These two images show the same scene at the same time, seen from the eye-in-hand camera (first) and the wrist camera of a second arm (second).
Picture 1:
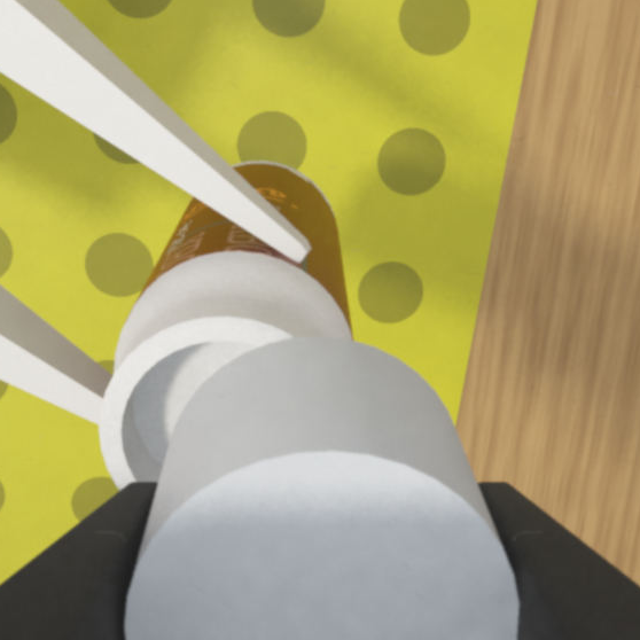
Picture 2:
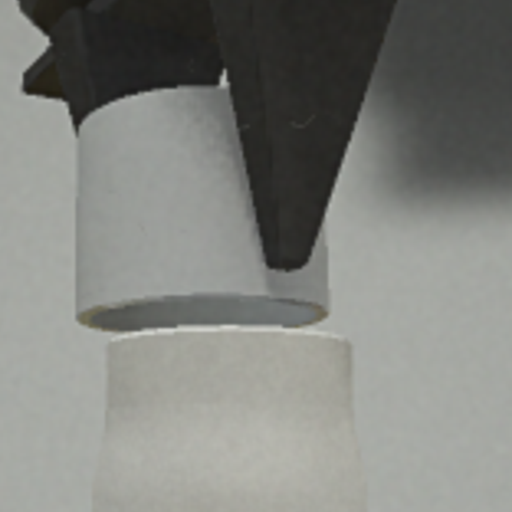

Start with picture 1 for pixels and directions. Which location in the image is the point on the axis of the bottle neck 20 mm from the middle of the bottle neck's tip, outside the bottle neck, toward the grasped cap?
(210, 516)
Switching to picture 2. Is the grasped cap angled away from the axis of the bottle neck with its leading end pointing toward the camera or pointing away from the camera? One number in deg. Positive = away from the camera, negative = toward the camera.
0
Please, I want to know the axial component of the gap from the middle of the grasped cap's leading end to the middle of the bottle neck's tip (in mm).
5 mm
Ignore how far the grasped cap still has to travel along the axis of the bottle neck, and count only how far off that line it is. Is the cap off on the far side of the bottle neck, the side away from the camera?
Yes
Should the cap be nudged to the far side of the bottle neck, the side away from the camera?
No
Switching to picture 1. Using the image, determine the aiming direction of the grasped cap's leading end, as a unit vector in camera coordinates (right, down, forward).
[-0.03, -0.25, 0.97]
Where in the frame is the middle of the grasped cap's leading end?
(314, 474)
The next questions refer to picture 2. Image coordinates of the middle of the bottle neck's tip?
(229, 342)
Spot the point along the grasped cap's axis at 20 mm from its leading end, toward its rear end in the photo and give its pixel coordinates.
(200, 201)
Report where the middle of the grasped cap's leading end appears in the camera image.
(202, 319)
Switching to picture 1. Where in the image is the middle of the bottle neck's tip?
(224, 436)
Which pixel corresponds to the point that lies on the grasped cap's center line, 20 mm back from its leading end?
(319, 561)
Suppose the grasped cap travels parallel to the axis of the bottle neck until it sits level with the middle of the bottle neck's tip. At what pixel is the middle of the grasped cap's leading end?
(314, 455)
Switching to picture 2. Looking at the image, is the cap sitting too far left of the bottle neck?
Yes
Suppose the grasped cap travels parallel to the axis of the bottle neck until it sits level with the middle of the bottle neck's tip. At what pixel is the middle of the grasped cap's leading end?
(202, 351)
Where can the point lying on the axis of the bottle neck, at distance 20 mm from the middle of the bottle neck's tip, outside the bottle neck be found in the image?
(229, 210)
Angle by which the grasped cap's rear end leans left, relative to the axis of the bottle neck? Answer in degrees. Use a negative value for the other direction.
1
